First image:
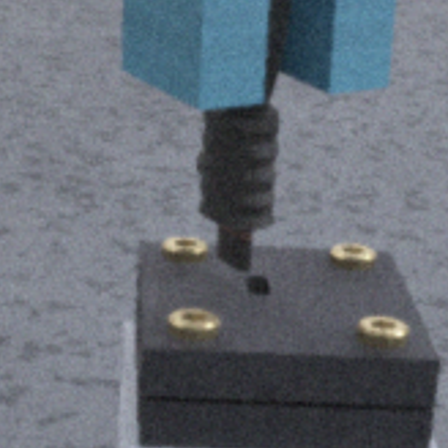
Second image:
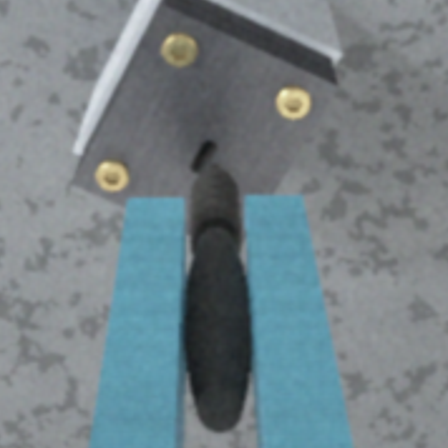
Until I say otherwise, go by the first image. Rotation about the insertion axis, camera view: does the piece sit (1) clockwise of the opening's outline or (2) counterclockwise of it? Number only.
2
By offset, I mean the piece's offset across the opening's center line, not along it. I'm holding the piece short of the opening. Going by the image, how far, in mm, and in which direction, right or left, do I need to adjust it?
3 mm, right
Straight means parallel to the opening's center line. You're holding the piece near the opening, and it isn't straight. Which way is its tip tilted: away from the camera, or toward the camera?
away
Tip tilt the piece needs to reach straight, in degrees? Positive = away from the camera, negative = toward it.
-3°
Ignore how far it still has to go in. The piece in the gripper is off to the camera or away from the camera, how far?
Away from the camera, 1 mm.
